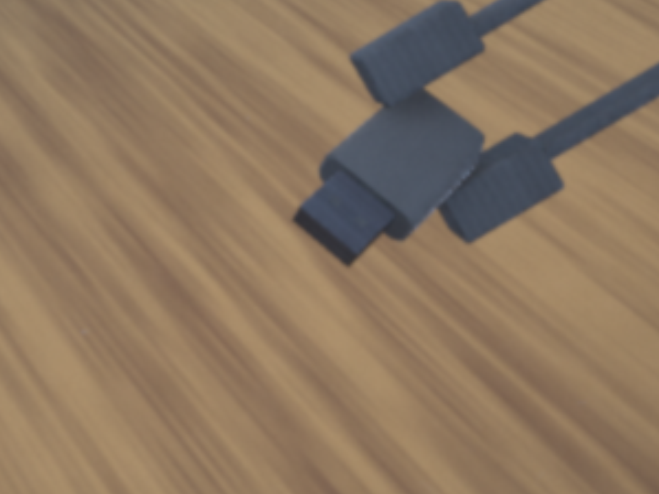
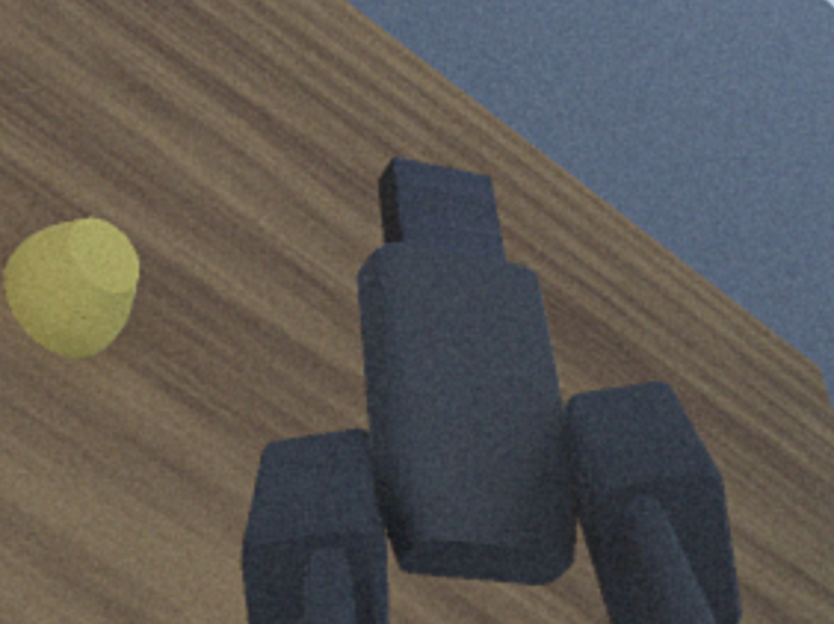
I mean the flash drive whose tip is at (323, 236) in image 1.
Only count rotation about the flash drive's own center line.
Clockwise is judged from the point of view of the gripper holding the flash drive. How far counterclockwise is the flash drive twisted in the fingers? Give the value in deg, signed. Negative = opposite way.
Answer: -29
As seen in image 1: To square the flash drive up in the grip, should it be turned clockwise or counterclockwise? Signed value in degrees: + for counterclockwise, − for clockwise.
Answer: -29
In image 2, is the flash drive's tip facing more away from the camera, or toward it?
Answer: Away
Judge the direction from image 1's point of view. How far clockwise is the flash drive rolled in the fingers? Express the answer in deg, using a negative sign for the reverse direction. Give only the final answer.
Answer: -29
